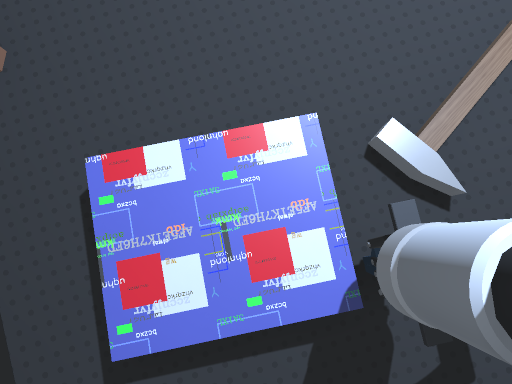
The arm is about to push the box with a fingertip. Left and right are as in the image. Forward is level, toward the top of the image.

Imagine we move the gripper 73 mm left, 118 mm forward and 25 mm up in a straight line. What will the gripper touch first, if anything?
The box
